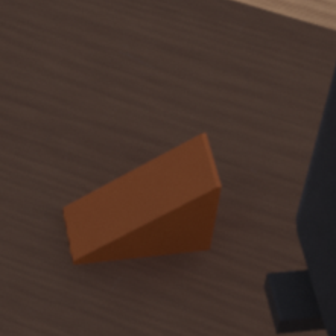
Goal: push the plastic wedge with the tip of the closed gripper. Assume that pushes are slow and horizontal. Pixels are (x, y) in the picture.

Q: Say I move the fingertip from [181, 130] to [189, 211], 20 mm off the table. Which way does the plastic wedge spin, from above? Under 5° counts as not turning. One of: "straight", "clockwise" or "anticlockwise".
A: clockwise
